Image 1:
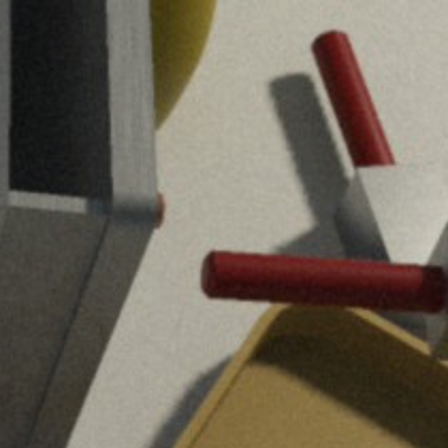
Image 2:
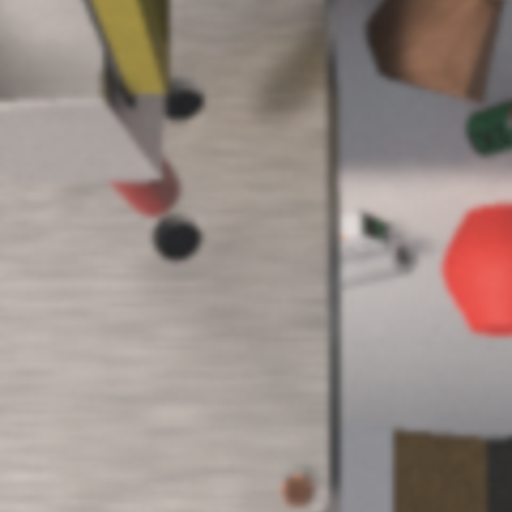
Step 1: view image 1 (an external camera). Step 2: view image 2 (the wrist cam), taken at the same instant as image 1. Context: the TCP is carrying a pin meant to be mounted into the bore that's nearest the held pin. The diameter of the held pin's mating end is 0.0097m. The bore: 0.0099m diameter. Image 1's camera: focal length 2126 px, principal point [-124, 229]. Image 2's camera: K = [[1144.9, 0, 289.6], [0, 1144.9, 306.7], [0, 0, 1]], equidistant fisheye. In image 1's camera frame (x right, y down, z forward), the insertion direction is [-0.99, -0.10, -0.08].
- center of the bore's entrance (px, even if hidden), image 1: [89, 256]
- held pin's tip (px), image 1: [204, 274]
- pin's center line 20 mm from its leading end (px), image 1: [305, 280]
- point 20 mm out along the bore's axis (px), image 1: [191, 266]
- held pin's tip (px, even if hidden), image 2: [154, 191]
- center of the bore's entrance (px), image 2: [177, 236]
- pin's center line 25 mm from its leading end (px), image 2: [124, 152]
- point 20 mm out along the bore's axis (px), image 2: [158, 208]
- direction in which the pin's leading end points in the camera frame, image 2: [0.07, 0.14, 0.99]
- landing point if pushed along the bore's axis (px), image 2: [176, 225]
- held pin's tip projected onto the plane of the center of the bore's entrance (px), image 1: [87, 262]
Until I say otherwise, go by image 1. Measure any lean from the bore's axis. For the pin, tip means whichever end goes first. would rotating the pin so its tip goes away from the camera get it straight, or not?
no
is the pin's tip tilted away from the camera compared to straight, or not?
yes
